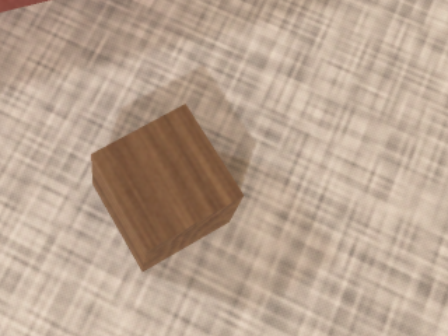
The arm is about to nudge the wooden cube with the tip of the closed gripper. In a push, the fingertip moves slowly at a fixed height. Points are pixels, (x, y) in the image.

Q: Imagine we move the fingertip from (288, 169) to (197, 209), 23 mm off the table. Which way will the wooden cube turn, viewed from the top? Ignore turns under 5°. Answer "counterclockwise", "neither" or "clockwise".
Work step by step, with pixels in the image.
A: In the image, it goes mostly left.
The center of mass is at (163, 189). Projected to the push's height, it's at (165, 182).
The push's line passes below the center of mass.
Pushing left, below the center of mass, turns it clockwise.
Answer: clockwise
